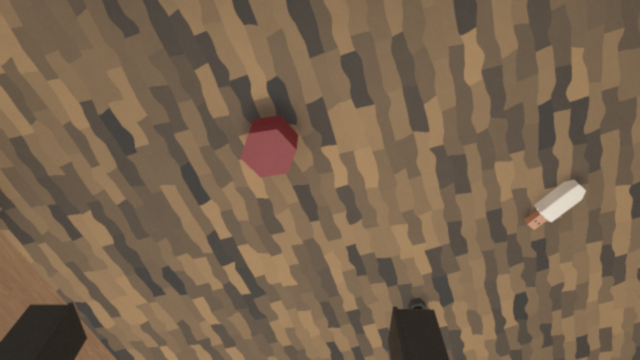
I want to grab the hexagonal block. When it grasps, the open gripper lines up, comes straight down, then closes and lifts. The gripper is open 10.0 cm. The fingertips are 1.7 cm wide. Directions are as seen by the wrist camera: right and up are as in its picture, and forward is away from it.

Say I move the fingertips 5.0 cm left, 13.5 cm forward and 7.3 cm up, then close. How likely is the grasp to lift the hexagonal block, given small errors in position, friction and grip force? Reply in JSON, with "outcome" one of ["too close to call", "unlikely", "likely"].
{"outcome": "unlikely"}

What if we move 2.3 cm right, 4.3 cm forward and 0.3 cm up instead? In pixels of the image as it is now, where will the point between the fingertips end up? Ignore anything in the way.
(309, 280)

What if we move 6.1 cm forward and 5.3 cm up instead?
(262, 166)
